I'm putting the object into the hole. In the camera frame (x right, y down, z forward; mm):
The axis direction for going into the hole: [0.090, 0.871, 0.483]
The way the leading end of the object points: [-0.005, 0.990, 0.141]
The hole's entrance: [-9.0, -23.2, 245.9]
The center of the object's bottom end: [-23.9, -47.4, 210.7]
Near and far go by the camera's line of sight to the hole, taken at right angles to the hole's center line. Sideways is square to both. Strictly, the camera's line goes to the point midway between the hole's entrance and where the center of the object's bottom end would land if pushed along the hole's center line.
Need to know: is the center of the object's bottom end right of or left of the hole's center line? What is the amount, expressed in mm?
13 mm left
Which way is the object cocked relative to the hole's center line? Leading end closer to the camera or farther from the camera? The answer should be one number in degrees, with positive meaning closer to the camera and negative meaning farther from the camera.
20
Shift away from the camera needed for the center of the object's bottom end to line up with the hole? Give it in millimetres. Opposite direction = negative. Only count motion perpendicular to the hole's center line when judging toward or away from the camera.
18
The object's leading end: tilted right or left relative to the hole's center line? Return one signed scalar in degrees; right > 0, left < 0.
-7
